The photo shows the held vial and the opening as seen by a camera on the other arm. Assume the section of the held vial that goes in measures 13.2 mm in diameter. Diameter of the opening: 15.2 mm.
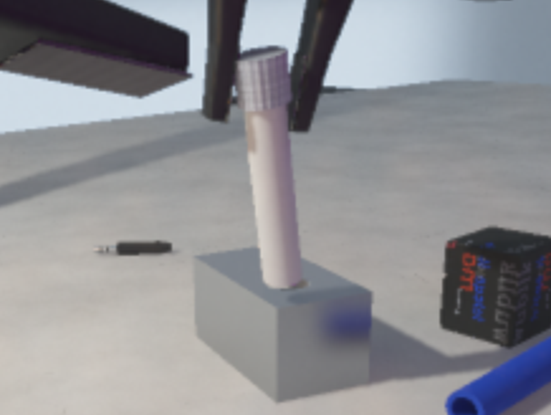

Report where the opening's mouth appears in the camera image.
(288, 282)
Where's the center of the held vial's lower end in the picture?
(283, 280)
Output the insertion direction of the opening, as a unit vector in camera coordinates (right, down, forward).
[0.05, 0.93, 0.36]
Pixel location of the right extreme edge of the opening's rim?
(309, 282)
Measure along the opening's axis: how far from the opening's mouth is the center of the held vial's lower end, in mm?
7.9 mm
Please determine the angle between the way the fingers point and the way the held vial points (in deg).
21°
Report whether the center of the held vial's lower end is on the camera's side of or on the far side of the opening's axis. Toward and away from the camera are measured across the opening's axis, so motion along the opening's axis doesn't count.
Camera's side
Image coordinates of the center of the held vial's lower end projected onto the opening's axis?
(288, 261)
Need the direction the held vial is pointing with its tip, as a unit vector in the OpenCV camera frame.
[0.18, 0.85, 0.49]
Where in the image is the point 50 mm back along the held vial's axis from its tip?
(268, 138)
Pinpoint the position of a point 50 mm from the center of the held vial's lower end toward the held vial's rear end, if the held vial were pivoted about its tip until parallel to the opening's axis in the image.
(284, 130)
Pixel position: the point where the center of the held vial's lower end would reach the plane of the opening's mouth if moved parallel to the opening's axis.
(283, 302)
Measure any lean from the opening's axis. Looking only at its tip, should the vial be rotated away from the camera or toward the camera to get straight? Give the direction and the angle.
Toward the camera, 10°
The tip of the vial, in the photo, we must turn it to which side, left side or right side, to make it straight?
left
